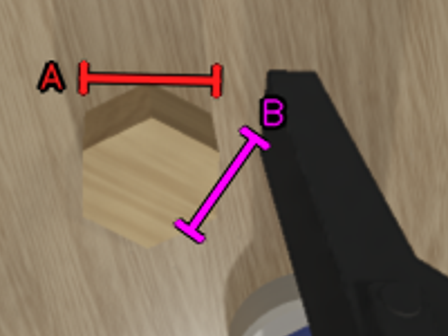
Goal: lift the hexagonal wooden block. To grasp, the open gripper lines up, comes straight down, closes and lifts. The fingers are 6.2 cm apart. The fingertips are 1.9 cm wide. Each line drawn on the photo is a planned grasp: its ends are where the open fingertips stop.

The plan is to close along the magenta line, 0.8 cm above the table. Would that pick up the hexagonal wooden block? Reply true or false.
false
